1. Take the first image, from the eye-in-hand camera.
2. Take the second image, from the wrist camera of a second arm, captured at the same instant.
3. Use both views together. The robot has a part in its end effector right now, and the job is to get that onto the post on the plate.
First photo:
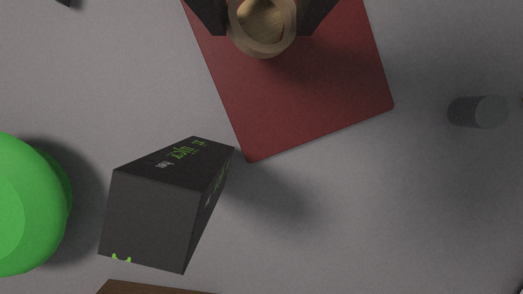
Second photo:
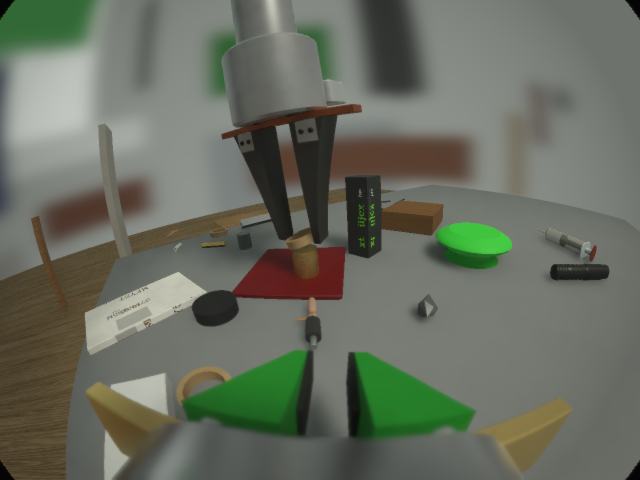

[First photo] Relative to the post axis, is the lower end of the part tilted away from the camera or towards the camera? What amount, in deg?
towards, 8°
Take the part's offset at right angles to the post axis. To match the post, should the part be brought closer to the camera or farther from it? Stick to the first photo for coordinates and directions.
Farther
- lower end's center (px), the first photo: (259, 23)
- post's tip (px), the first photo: (259, 22)
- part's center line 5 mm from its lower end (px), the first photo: (262, 18)
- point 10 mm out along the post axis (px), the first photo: (259, 14)
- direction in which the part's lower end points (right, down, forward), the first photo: [-0.32, -0.01, 0.95]
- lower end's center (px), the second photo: (304, 241)
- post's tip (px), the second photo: (304, 248)
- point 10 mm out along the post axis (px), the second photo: (303, 238)
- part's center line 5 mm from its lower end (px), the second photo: (302, 236)
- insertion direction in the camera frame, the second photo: [0.08, 0.94, 0.32]
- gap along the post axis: 6.3 mm
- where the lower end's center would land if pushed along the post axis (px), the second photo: (305, 247)
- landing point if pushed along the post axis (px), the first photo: (259, 27)
